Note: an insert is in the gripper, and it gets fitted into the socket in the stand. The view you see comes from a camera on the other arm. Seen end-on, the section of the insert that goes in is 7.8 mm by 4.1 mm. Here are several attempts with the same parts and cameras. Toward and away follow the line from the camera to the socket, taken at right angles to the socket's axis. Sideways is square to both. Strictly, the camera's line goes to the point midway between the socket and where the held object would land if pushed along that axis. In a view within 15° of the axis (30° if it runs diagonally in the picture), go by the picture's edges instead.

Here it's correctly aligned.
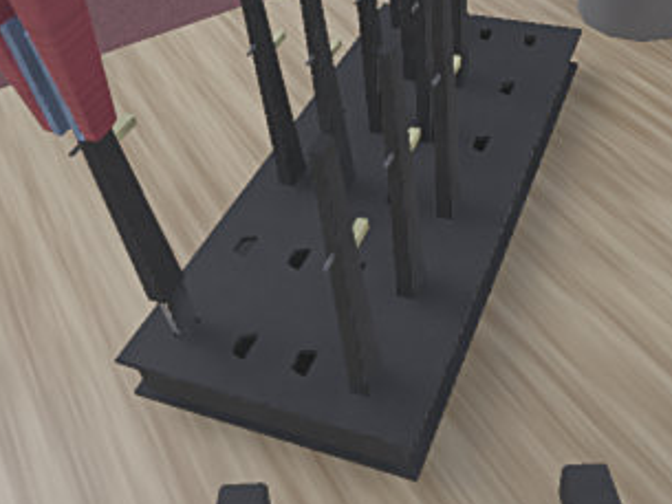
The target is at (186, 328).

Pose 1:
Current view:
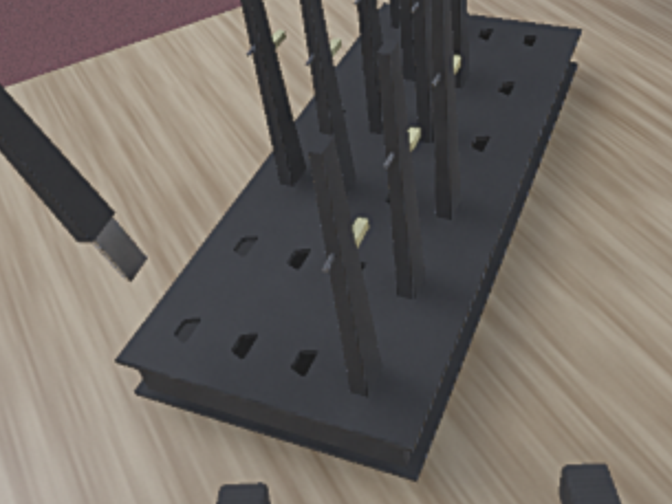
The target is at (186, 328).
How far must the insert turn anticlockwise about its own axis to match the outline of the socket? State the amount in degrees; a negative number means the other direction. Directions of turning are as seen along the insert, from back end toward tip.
0
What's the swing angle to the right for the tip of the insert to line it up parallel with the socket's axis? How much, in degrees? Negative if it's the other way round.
-12
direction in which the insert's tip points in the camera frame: [0.28, 0.64, 0.72]

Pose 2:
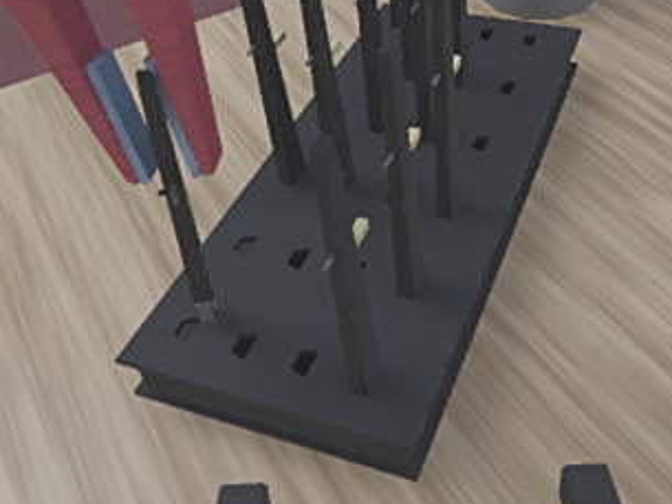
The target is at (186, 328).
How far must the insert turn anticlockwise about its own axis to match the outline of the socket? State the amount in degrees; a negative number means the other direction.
-37
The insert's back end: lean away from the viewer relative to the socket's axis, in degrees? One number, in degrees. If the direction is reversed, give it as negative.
-17
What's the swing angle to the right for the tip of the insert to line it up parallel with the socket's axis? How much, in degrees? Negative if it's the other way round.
3
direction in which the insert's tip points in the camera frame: [-0.13, 0.47, 0.87]

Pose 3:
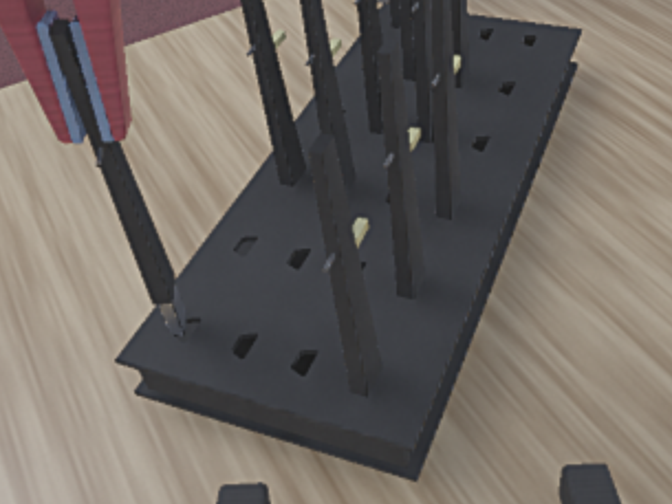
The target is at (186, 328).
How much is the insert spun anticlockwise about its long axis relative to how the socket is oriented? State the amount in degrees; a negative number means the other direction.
28
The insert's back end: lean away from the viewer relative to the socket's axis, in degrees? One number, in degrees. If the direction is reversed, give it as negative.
-3
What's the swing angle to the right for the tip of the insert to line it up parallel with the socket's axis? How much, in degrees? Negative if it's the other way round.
2
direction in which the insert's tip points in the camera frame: [-0.01, 0.65, 0.76]

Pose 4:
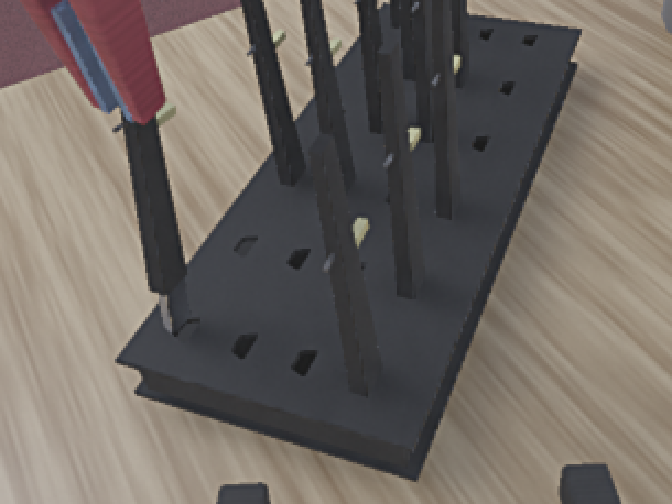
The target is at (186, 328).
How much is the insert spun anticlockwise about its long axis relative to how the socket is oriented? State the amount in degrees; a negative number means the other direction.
-2
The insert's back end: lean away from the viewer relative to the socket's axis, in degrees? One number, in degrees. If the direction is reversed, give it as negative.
0
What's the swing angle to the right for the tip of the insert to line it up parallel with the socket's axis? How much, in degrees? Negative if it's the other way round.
10
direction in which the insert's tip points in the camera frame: [-0.10, 0.73, 0.67]

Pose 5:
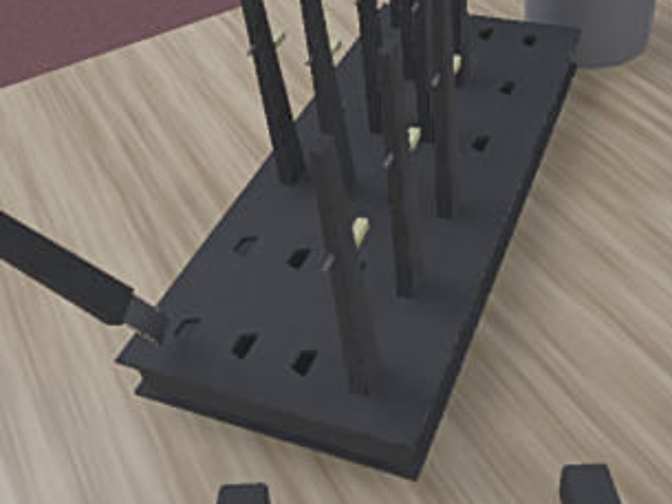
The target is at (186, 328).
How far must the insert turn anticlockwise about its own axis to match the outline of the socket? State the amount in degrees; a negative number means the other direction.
-8
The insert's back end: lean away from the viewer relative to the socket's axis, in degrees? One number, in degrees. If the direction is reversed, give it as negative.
-2
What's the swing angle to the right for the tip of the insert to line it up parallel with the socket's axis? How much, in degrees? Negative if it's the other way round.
-21
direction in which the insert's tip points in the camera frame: [0.34, 0.45, 0.83]

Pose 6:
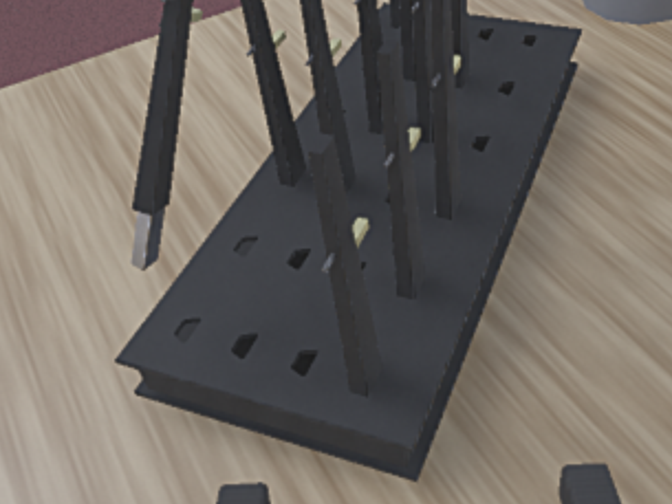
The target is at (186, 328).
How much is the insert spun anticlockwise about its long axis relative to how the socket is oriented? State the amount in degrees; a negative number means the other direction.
9
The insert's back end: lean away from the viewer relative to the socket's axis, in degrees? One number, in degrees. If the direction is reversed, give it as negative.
11
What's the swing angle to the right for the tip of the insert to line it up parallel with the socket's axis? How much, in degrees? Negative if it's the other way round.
28
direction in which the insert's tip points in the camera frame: [-0.27, 0.88, 0.40]

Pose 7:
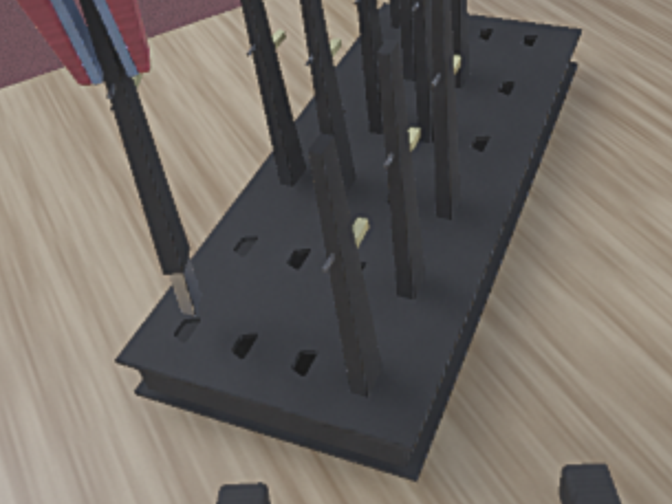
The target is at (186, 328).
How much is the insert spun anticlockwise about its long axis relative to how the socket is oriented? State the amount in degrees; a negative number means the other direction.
24
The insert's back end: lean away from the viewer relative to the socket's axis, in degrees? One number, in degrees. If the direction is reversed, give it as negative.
5
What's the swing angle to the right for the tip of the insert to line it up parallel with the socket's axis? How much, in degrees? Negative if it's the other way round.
5
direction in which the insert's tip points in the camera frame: [0.02, 0.75, 0.66]
